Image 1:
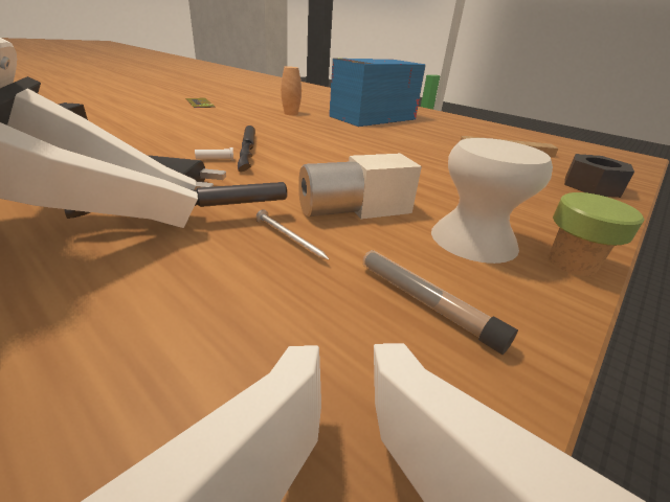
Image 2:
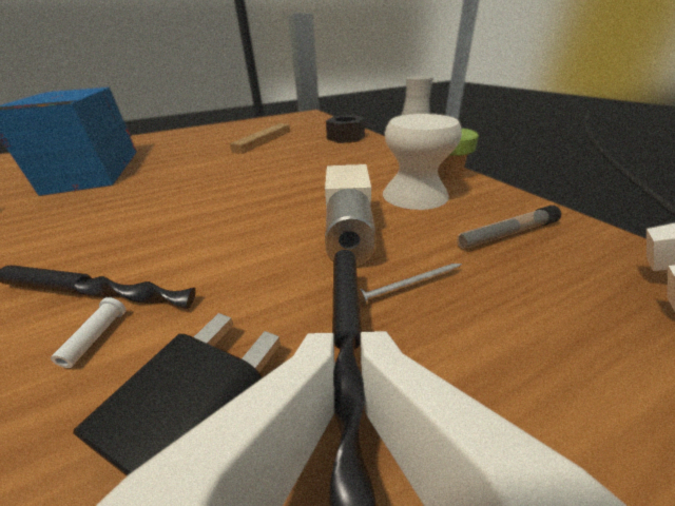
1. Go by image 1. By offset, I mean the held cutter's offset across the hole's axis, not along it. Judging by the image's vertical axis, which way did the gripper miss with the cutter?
Down

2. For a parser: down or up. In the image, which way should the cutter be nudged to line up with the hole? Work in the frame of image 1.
up

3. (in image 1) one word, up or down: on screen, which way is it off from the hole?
down

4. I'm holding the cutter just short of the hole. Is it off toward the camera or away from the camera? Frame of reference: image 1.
It's off away from the camera.

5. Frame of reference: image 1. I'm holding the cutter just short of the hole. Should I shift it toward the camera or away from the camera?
I should shift it toward the camera.
